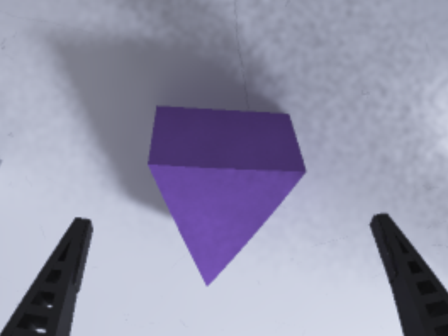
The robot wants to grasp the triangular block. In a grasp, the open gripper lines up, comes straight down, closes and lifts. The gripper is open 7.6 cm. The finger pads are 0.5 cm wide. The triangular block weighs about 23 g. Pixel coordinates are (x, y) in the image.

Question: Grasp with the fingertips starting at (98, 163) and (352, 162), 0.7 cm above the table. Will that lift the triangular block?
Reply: Yes.
